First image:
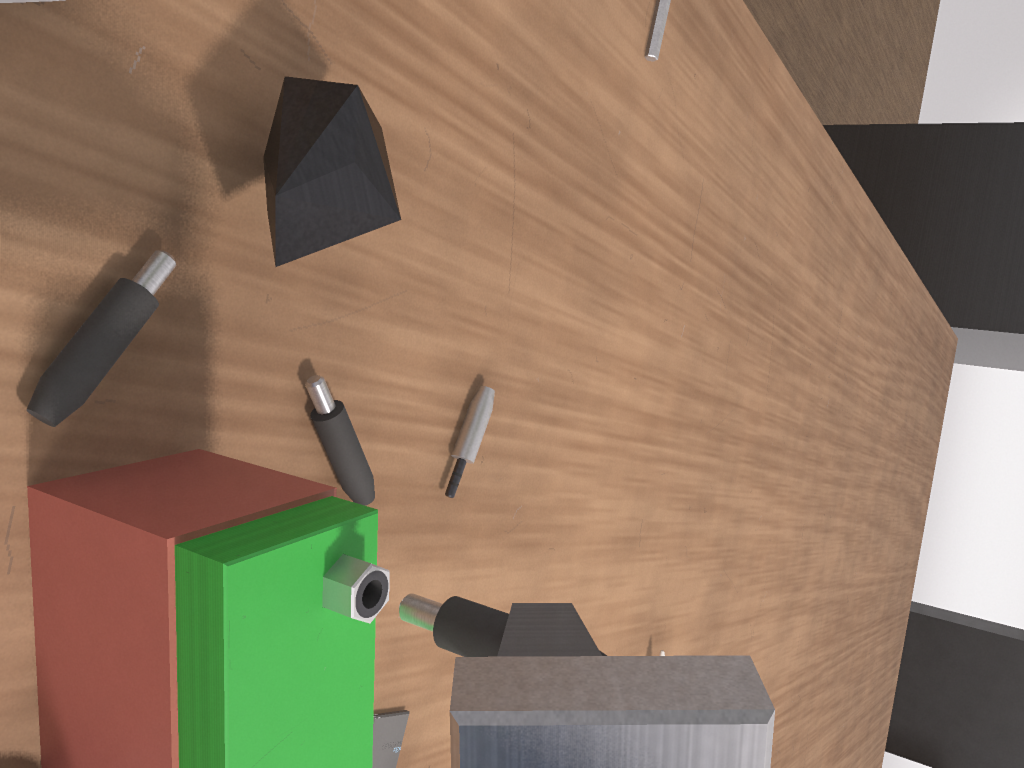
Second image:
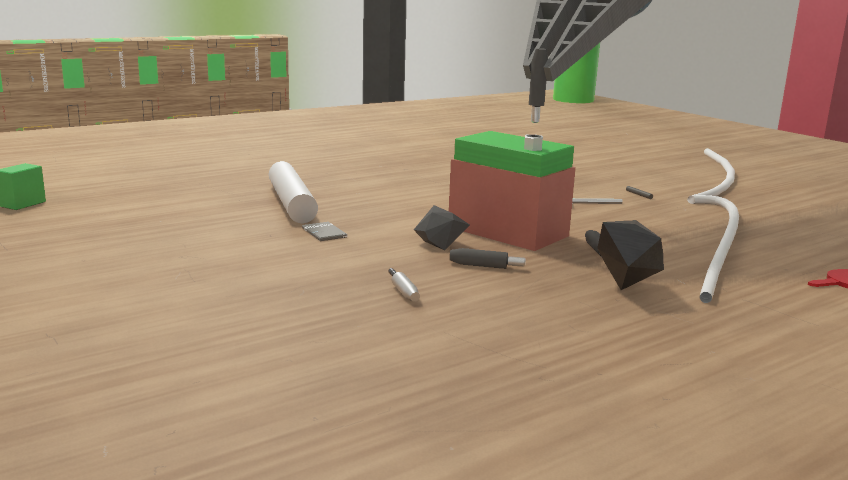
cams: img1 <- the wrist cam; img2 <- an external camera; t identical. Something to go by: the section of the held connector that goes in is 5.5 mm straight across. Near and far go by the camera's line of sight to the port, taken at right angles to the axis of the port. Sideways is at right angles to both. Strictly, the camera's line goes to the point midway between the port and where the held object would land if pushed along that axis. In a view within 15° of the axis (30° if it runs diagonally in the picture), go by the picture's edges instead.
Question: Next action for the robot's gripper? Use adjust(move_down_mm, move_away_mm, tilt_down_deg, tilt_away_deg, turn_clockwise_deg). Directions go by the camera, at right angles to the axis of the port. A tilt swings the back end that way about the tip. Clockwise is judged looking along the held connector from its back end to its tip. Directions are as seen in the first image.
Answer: adjust(0.0, 0.0, 0, 0, 0)

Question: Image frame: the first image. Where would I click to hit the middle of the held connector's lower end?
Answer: [405, 606]

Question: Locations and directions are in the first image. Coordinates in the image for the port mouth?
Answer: [372, 594]

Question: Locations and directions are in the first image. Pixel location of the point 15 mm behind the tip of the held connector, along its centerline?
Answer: [466, 628]

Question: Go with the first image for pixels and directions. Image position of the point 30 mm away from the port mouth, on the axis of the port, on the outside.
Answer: [494, 638]

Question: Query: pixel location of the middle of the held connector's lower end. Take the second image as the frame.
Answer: [535, 122]

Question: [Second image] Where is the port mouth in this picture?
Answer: [533, 136]

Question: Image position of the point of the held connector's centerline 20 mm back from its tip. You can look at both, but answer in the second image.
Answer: [537, 90]

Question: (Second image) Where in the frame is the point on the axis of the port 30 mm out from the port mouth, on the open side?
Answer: [537, 88]

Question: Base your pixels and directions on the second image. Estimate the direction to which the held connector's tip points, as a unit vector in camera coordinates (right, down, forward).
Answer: [-0.04, 0.95, 0.32]

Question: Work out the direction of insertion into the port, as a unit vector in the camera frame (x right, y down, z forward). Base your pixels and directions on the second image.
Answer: [-0.03, 0.95, 0.32]

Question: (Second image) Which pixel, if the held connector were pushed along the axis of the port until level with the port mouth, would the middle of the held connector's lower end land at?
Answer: [534, 136]

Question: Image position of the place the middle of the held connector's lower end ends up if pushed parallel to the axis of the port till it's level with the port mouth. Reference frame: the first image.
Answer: [372, 594]
